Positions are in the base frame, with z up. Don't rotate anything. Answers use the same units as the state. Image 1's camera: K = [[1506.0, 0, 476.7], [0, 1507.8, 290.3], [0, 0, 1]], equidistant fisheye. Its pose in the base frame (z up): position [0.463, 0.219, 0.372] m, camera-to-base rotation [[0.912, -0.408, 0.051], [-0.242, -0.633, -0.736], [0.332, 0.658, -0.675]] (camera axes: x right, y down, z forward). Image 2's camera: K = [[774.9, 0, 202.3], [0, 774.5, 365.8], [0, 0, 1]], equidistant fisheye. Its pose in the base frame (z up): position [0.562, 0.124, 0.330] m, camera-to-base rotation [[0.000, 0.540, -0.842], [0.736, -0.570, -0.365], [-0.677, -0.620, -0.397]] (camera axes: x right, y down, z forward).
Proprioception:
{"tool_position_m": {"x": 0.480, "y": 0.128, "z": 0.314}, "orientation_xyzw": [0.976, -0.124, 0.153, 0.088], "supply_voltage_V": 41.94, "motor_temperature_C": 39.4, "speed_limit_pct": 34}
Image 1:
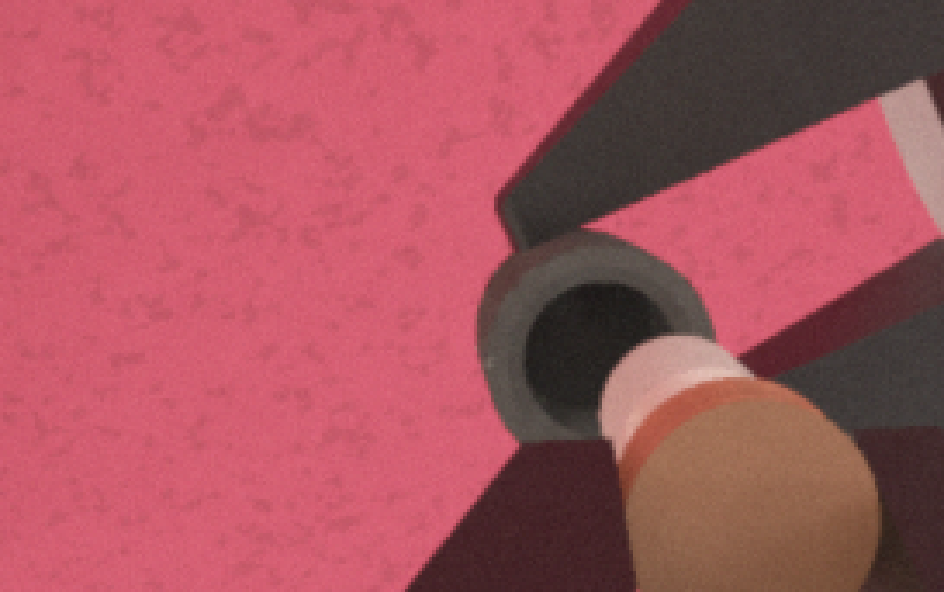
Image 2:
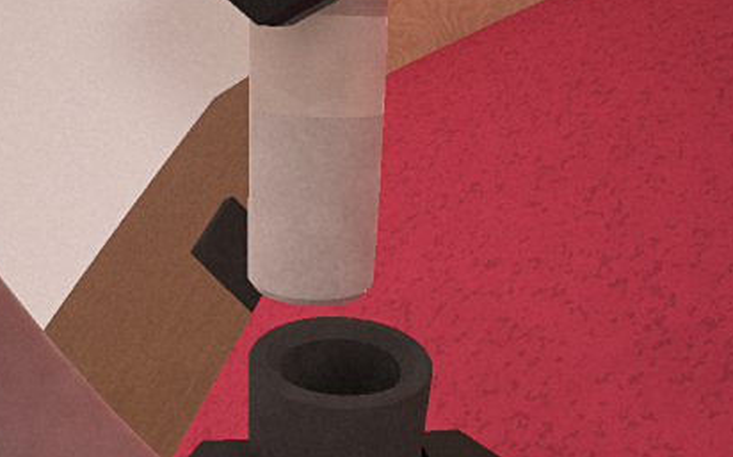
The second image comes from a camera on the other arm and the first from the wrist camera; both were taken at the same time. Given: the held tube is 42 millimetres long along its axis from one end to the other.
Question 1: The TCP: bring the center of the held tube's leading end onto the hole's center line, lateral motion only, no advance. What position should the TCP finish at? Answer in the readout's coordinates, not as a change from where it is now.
{"x": 0.476, "y": 0.131, "z": 0.311}

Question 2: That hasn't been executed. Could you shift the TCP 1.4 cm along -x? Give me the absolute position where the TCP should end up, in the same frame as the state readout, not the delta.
{"x": 0.466, "y": 0.128, "z": 0.314}
